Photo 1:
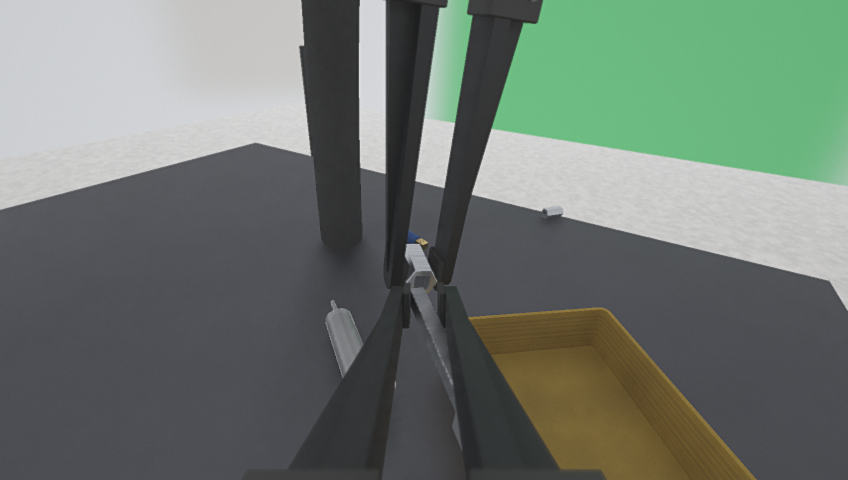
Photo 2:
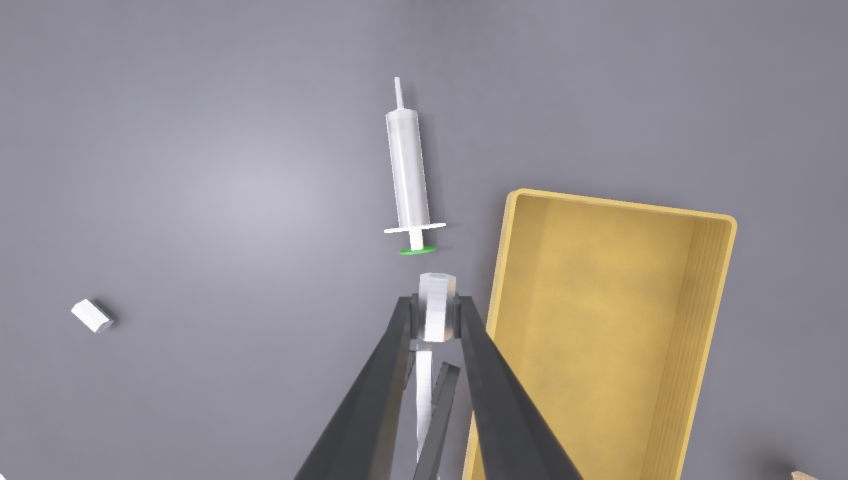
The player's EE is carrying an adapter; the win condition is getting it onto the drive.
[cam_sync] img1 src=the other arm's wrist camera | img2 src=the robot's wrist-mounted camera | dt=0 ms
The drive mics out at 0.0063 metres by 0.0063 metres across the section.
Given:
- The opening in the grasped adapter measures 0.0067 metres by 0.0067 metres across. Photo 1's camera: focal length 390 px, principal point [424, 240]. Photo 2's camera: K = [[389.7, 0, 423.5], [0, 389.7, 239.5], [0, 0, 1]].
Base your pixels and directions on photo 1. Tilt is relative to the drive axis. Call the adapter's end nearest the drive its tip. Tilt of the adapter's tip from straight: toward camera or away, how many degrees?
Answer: Toward, 5°

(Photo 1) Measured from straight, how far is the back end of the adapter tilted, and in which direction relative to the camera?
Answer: 5°, away from the camera

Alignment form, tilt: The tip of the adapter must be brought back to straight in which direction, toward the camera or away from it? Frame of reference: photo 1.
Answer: The tip must be brought back 5° away from the camera.

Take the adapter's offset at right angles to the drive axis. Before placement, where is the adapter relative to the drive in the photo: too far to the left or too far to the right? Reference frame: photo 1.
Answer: It's too far to the right.

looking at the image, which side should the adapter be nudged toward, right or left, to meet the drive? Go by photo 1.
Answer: left

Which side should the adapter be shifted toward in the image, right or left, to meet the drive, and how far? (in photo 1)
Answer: Left, 4.3 mm

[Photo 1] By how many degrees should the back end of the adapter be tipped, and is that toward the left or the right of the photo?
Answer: 3°, toward the left.

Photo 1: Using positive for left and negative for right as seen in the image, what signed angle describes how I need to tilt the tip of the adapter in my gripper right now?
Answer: -3°

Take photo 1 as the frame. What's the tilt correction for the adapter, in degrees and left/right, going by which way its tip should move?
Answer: 3° right
